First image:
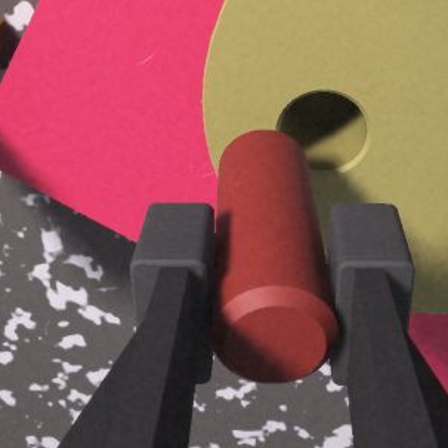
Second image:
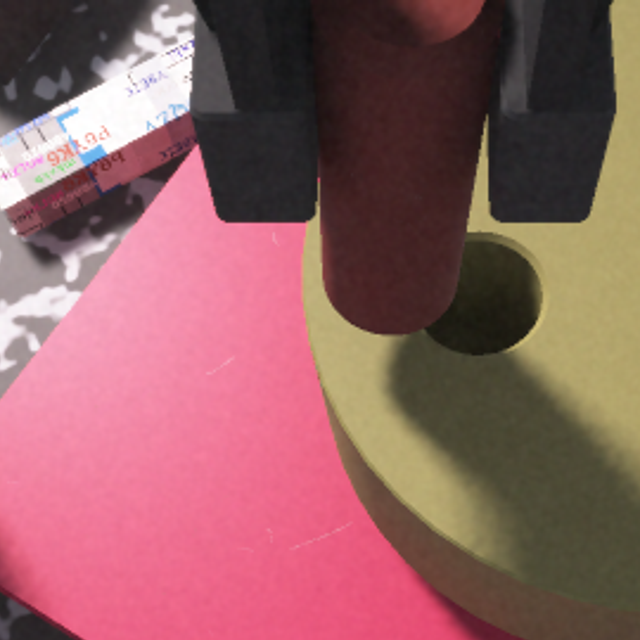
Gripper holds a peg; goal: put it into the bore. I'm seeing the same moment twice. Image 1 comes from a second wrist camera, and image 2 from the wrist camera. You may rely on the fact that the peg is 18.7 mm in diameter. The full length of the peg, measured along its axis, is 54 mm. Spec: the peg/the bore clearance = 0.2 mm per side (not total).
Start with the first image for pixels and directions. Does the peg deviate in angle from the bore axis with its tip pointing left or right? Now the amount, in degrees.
left, 5°

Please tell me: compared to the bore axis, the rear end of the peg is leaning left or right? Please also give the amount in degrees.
right, 5°

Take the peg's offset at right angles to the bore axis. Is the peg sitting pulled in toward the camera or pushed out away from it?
Pushed out away from the camera, 3 mm.

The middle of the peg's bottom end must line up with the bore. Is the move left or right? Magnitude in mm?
right, 12 mm

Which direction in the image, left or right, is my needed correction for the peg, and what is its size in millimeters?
Right, 12 mm
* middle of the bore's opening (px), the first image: (323, 134)
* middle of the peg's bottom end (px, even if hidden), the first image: (263, 165)
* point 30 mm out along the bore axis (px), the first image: (326, 207)
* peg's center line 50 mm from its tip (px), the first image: (273, 325)
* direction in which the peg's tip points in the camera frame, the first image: [-0.02, -0.49, 0.87]
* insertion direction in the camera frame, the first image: [0.07, -0.49, 0.87]
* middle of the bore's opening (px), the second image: (478, 293)
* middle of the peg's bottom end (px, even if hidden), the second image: (389, 282)
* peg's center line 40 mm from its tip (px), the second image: (402, 86)
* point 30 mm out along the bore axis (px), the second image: (483, 169)
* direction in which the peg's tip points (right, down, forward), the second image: [-0.04, 0.29, 0.96]
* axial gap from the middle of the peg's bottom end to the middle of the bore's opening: 9 mm
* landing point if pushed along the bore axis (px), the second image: (393, 314)
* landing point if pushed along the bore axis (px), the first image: (265, 145)

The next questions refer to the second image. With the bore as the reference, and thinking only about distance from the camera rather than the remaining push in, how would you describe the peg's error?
Closer to the camera than the target

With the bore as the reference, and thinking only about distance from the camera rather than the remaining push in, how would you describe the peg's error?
Closer to the camera than the target

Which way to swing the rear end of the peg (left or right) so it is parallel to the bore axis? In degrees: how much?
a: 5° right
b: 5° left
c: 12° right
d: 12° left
b
